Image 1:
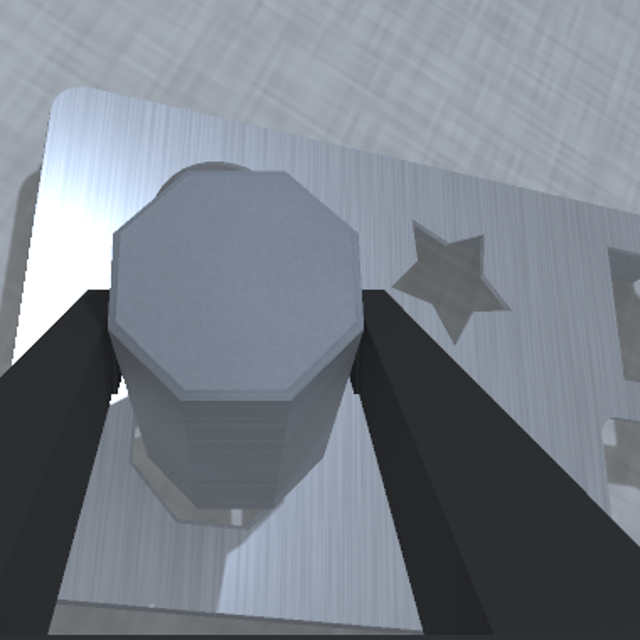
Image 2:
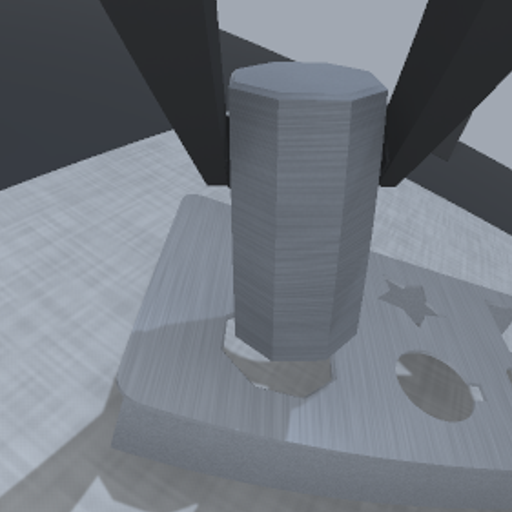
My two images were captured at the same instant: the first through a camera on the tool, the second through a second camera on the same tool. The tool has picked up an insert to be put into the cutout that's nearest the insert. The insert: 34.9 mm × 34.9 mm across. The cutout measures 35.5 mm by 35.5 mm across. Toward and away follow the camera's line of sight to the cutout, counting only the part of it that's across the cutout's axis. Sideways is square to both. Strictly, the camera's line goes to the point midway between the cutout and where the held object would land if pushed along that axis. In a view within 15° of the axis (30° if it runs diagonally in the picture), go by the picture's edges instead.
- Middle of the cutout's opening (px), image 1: (217, 436)
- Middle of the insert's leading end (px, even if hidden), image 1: (235, 423)
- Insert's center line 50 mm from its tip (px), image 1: (235, 335)
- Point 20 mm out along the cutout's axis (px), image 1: (250, 412)
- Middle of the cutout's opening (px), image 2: (280, 347)
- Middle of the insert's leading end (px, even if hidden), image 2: (294, 322)
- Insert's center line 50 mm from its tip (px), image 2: (303, 167)
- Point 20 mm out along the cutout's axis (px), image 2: (305, 302)
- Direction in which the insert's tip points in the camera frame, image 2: [0.00, 0.90, 0.44]
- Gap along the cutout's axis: 11.5 mm
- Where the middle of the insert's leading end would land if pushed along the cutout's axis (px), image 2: (280, 347)
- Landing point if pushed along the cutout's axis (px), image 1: (217, 436)

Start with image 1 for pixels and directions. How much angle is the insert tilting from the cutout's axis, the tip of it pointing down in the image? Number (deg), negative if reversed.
1

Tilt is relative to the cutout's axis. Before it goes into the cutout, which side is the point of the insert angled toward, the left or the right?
It's angled toward the right.

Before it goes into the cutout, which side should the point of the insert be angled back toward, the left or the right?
It should be angled back toward the left.

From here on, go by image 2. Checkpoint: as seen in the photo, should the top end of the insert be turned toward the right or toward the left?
right
